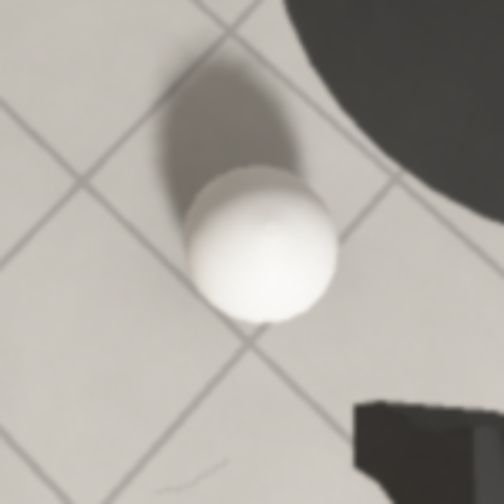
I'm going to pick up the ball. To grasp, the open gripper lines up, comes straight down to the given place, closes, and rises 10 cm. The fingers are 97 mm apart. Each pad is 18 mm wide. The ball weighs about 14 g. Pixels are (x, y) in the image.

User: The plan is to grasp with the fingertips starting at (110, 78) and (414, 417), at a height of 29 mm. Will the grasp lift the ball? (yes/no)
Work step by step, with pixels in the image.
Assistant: Way in: clear.
The fingers overlap it by 6 mm from their tips.
They meet a corner or a slope.
That's too steep for friction to hold.
Answer: no
